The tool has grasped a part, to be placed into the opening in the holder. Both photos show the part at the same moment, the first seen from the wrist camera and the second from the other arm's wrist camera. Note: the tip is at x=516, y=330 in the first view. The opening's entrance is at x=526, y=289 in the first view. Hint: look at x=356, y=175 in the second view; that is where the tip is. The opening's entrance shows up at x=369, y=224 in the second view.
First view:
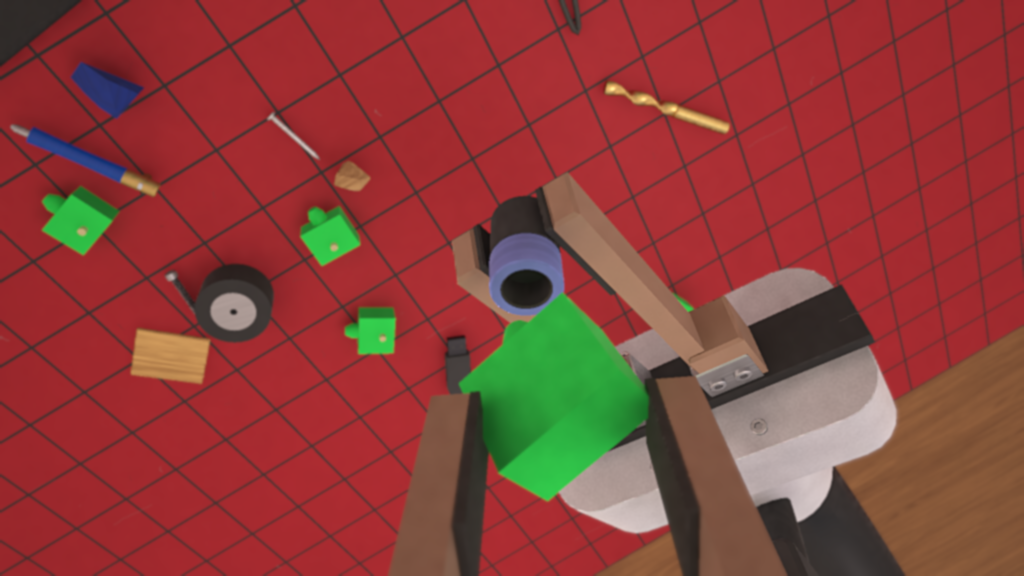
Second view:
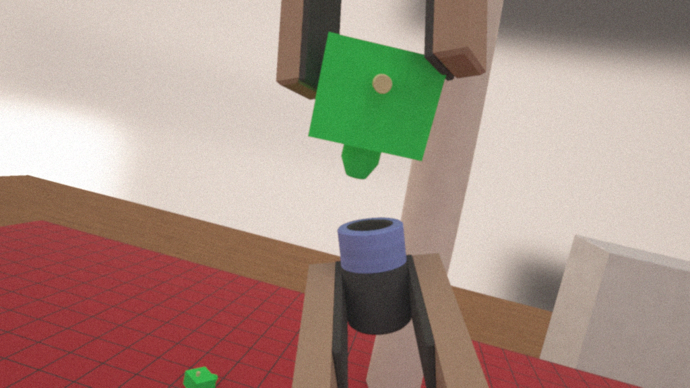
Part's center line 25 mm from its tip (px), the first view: x=571, y=421
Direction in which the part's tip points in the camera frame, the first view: [-0.35, -0.55, 0.76]
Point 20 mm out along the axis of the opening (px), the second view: x=360, y=138
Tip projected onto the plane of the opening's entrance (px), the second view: x=361, y=224
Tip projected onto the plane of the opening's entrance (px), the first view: x=515, y=290

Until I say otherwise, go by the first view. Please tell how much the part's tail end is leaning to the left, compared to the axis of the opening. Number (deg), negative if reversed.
-20

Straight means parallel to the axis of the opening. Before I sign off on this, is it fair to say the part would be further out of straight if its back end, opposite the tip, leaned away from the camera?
No

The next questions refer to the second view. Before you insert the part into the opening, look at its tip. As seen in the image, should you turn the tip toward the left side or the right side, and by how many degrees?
The right side, 19 degrees

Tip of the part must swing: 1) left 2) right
2
